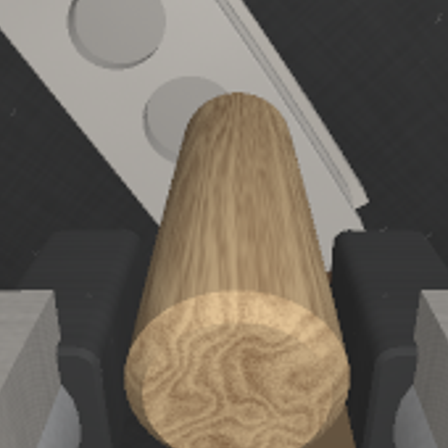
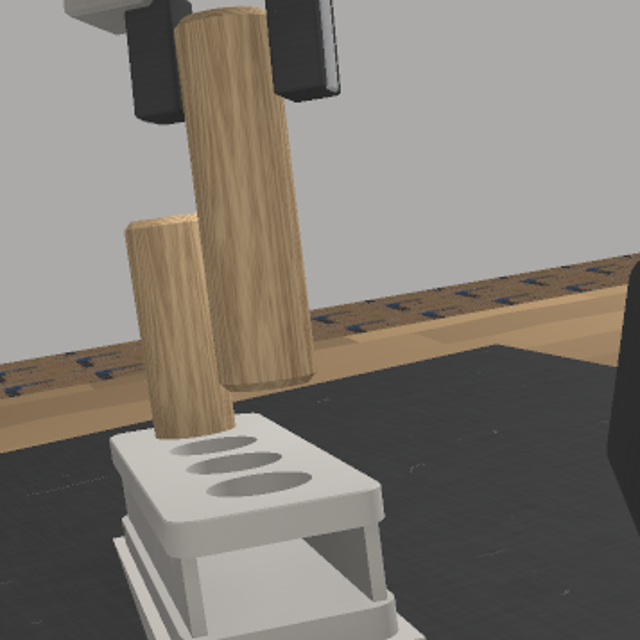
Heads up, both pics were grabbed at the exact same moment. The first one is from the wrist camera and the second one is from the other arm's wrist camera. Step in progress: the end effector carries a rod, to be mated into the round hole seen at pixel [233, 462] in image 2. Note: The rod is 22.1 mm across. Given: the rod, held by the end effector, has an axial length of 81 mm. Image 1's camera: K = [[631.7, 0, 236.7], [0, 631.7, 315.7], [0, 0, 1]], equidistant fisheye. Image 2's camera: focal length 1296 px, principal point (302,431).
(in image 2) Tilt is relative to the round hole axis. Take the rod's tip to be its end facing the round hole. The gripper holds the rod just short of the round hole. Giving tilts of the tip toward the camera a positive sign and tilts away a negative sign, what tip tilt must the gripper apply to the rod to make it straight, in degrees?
-1.9°

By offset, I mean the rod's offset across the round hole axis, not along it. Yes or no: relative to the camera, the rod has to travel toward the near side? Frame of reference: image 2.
No

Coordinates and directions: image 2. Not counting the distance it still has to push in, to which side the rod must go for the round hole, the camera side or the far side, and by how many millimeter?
To the far side, 3.5 mm.

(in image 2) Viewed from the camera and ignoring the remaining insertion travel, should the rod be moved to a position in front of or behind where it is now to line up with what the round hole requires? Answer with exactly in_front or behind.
behind

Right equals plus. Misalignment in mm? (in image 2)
10.4 mm
